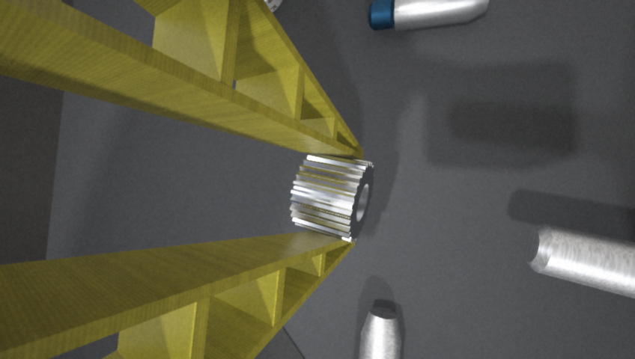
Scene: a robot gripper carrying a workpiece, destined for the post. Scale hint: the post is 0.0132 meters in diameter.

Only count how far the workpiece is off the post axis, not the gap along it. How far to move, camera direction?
5.6 mm toward the camera.
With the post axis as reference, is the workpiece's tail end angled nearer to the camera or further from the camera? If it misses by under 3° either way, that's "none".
none
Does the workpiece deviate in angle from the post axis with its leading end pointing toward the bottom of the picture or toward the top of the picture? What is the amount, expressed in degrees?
1° down
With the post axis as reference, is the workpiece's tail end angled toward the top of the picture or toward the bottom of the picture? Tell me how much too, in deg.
1° up
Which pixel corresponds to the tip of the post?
[531, 245]
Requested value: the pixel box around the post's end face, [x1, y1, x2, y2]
[523, 229, 539, 262]
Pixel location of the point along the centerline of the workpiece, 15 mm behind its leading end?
[325, 193]
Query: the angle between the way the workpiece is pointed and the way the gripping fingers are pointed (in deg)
78
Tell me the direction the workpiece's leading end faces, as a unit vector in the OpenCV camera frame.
[0.91, 0.21, -0.36]
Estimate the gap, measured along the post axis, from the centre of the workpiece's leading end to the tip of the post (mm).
49.0
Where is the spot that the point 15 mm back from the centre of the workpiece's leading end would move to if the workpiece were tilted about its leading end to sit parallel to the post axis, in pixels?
[325, 193]
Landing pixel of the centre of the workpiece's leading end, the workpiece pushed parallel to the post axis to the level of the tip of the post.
[523, 240]
